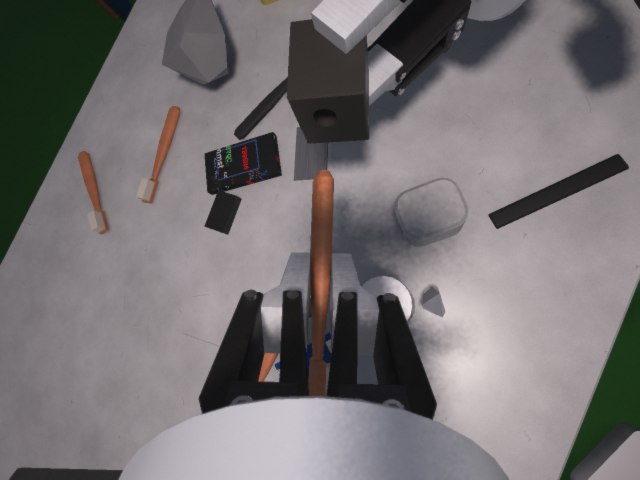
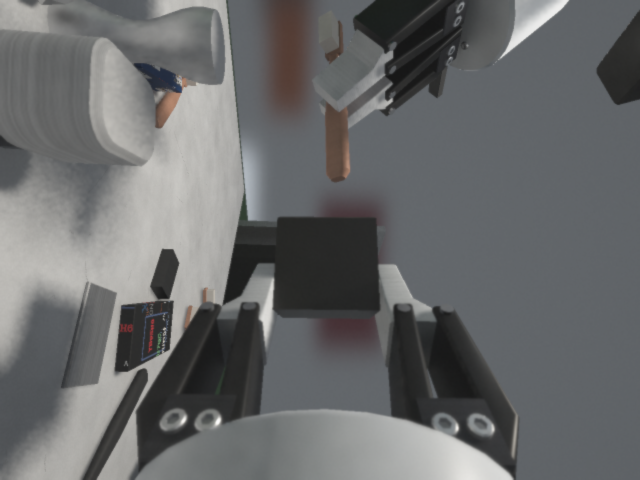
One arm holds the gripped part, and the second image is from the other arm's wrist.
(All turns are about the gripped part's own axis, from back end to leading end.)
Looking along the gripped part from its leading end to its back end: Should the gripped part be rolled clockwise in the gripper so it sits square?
Yes
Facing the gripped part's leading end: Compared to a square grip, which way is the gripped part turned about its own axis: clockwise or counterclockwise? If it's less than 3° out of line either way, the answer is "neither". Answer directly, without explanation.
Counterclockwise
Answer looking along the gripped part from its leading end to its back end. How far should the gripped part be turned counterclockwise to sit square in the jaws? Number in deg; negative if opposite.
-19
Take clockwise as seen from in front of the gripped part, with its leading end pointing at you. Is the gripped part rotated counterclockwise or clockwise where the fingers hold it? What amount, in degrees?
19° counterclockwise
